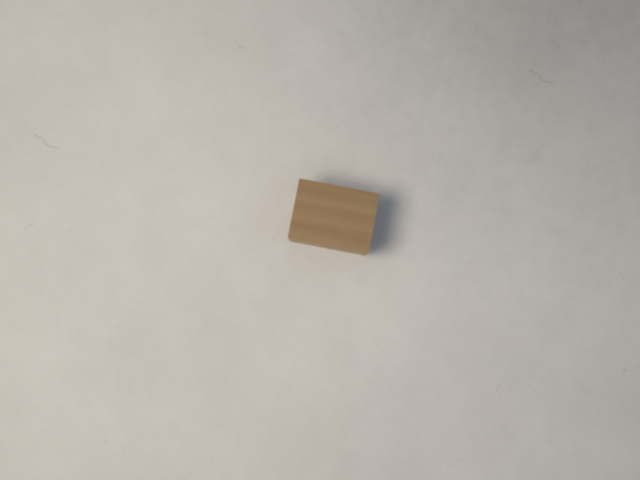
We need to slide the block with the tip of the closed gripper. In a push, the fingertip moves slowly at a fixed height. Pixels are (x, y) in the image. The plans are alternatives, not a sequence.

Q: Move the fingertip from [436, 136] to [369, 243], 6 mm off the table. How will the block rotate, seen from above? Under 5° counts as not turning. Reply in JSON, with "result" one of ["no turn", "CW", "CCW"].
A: {"result": "CW"}

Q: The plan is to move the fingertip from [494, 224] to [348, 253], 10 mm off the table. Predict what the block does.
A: It slides, and turns clockwise by about 20° (seen from above).

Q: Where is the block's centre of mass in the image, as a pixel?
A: [333, 218]

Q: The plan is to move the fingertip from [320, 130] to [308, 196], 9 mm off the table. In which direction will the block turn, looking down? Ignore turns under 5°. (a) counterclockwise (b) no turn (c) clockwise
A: a

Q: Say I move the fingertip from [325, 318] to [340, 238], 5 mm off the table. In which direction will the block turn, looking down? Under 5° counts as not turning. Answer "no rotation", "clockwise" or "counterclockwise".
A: counterclockwise

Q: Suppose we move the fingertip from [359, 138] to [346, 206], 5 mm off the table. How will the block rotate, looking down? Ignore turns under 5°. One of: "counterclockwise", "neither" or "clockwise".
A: clockwise
